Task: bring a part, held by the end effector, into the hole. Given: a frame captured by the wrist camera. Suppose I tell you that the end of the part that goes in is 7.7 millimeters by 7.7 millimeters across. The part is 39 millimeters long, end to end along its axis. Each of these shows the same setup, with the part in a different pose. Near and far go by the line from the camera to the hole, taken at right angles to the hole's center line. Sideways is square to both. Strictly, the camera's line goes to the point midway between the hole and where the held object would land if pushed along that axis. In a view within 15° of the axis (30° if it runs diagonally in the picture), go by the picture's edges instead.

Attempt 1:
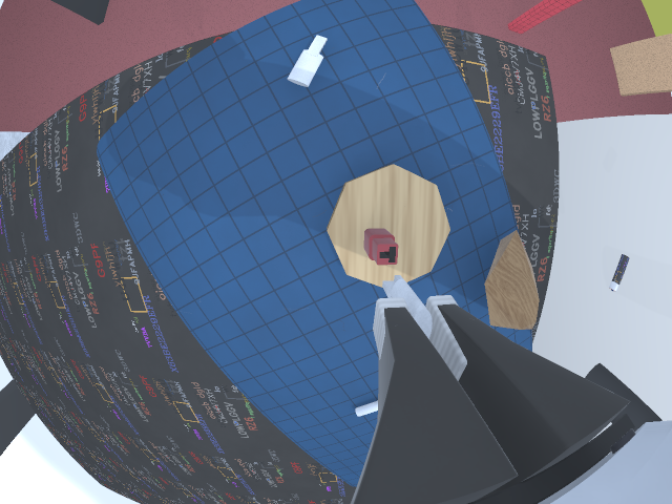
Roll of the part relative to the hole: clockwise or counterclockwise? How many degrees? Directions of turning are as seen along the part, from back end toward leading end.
clockwise, 1 deg
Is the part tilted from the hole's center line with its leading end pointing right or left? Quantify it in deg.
0 deg
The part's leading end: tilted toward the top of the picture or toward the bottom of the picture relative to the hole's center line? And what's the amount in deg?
0 deg
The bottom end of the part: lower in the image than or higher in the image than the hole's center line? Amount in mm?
lower, 4.3 mm
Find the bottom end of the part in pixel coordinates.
[391, 283]
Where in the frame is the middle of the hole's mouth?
[387, 254]

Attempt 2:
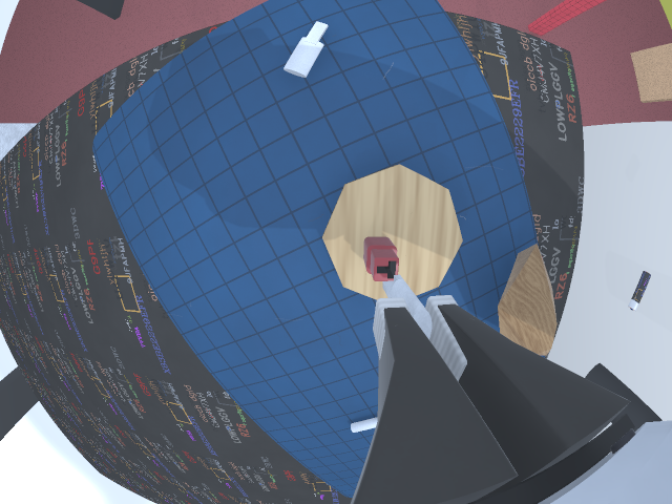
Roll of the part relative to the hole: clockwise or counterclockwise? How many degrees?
counterclockwise, 4 deg
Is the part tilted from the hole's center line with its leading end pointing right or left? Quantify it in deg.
left, 3 deg
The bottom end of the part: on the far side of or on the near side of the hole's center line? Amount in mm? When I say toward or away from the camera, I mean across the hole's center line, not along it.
far side, 3.2 mm
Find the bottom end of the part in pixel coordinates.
[391, 283]
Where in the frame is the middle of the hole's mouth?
[386, 269]

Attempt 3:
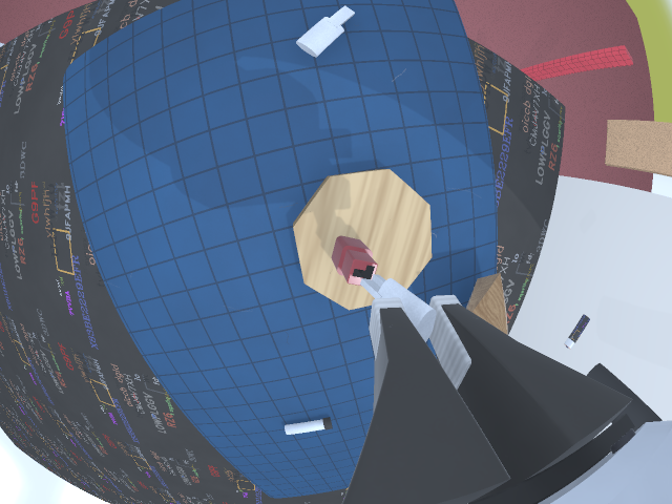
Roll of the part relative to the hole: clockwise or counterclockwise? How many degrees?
clockwise, 2 deg
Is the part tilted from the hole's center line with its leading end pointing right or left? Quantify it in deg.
left, 11 deg
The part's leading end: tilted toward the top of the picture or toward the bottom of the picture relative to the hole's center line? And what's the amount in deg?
up, 1 deg
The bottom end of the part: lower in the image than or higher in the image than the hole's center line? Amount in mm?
lower, 1.6 mm
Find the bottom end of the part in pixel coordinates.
[368, 281]
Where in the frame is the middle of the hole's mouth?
[362, 274]

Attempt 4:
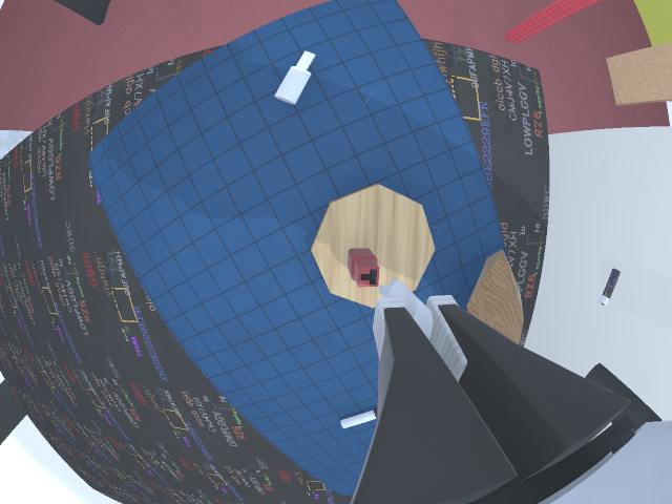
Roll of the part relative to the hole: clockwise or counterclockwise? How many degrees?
0 deg
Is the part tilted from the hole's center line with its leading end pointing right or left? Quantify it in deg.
left, 3 deg
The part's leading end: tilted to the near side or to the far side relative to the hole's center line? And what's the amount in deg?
far side, 1 deg
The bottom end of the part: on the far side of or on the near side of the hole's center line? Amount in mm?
near side, 3.3 mm
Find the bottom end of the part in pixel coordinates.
[387, 287]
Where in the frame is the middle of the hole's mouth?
[368, 277]

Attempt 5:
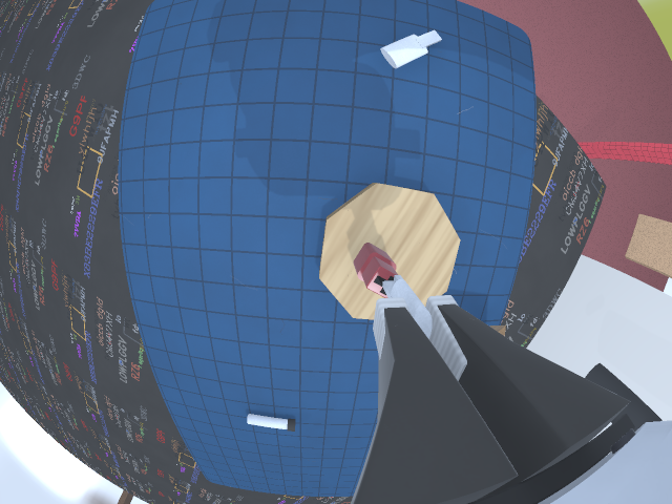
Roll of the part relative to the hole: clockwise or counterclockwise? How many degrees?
counterclockwise, 31 deg
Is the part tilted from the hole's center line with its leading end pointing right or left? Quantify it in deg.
0 deg
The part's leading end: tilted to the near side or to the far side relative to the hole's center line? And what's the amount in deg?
0 deg
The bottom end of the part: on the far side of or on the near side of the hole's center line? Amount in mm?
far side, 1.8 mm
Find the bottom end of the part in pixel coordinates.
[391, 283]
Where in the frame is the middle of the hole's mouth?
[383, 283]

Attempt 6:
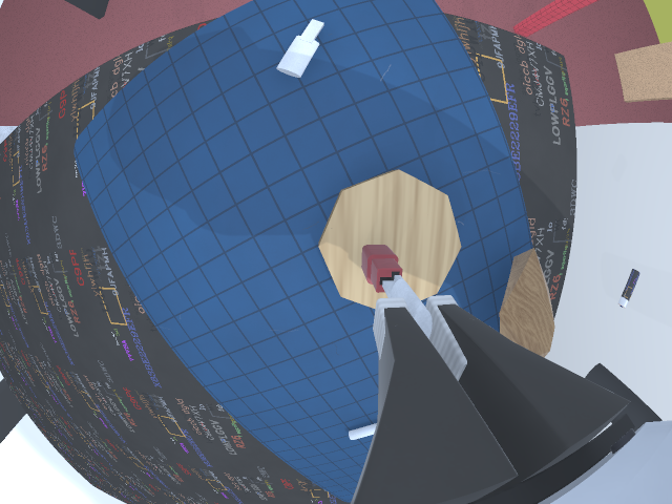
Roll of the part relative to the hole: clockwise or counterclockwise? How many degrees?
0 deg
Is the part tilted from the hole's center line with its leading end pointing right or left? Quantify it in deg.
0 deg
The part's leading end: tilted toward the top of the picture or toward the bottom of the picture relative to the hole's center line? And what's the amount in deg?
0 deg
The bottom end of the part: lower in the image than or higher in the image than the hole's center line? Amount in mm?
0.0 mm
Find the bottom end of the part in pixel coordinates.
[391, 283]
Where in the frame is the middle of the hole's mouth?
[389, 280]

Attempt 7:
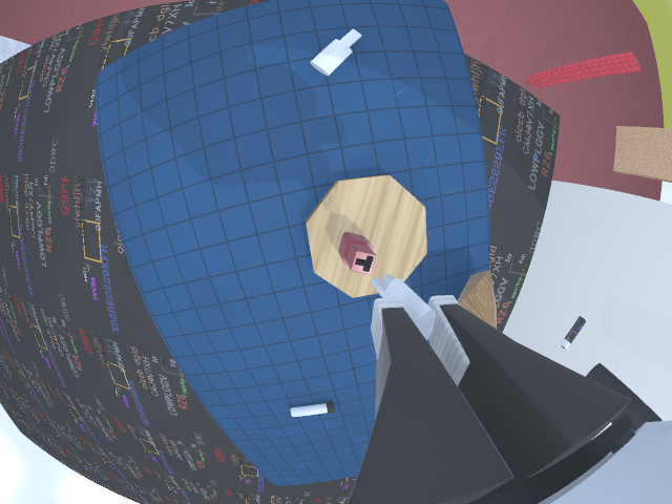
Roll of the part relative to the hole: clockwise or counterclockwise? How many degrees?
clockwise, 1 deg
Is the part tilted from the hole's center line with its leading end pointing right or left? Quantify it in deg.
left, 5 deg
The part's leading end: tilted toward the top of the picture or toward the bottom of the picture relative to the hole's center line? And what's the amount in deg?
up, 1 deg
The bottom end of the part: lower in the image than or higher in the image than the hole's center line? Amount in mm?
higher, 1.1 mm
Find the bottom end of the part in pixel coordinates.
[379, 281]
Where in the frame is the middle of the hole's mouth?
[363, 262]

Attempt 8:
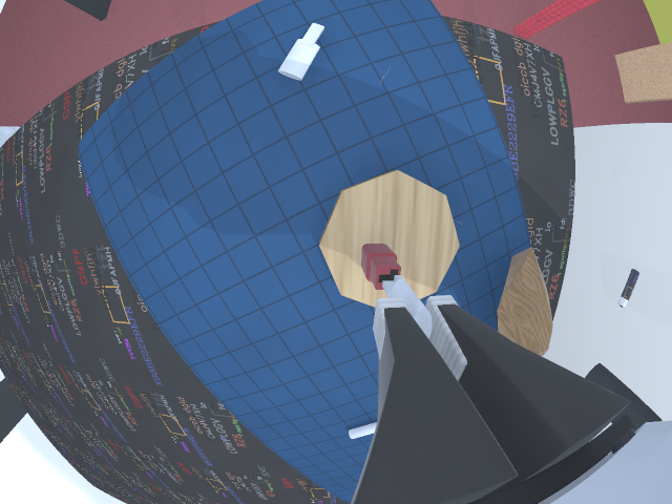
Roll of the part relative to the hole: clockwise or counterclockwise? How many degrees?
0 deg
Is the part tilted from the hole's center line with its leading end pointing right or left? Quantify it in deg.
0 deg
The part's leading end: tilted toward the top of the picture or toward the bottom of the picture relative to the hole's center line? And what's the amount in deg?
0 deg
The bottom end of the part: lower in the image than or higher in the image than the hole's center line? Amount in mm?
lower, 0.1 mm
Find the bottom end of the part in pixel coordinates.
[391, 283]
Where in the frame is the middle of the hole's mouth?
[388, 278]
